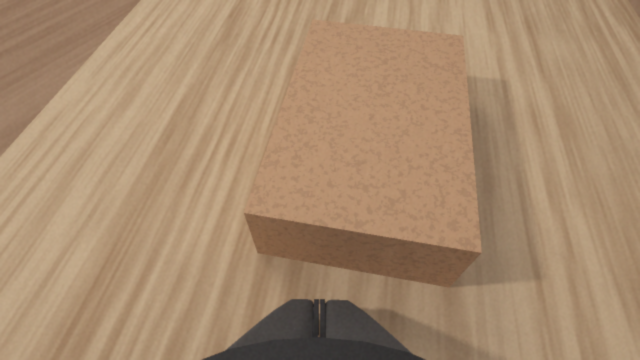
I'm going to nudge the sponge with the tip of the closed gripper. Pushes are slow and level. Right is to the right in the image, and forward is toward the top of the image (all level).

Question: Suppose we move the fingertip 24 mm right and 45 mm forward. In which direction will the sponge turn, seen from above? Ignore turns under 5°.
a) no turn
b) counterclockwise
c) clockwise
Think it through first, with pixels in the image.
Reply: The push goes from (319, 318) to (382, 194).
In the image, it goes mostly up.
The center of mass is at (370, 133). Projected to the push's height, it's at (368, 144).
The push's line passes right of the center of mass.
Pushing up, right of the center of mass, turns it counterclockwise.
Answer: b
